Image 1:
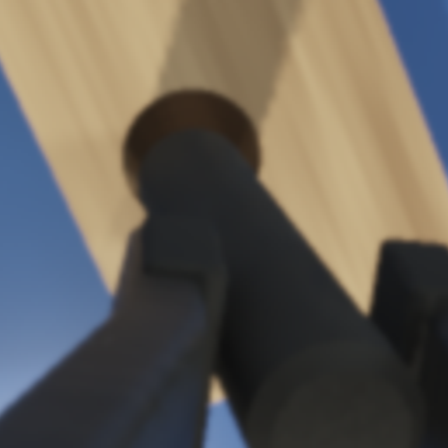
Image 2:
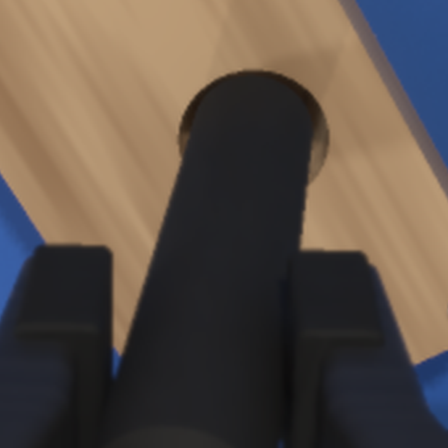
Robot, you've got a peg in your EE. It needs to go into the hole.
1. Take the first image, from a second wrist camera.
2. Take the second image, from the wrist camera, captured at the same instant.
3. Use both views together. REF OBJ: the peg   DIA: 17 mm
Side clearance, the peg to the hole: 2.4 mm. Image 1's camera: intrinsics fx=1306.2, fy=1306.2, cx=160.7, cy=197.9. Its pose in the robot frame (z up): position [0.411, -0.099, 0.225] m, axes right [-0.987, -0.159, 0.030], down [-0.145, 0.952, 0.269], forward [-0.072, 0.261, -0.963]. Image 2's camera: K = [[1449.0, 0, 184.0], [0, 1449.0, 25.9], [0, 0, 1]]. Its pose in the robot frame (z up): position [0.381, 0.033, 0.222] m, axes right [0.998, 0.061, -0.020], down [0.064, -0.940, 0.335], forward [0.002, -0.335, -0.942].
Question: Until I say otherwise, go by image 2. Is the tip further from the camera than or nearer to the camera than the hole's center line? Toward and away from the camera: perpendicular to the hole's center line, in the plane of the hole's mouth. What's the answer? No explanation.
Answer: Nearer
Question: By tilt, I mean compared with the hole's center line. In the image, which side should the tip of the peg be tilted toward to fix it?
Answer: Left
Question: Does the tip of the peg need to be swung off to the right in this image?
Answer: No.
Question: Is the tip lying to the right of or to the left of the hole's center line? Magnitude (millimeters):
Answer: Right, 0.2 mm
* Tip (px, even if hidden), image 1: (190, 179)
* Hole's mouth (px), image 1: (191, 157)
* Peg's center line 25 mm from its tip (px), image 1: (219, 228)
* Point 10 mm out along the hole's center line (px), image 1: (195, 174)
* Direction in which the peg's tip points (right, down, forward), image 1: [-0.14, -0.28, 0.95]
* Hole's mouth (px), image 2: (253, 140)
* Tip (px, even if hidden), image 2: (254, 125)
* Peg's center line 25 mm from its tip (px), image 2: (238, 203)
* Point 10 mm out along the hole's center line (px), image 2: (255, 169)
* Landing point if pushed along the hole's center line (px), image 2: (253, 121)
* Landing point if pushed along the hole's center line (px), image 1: (189, 176)
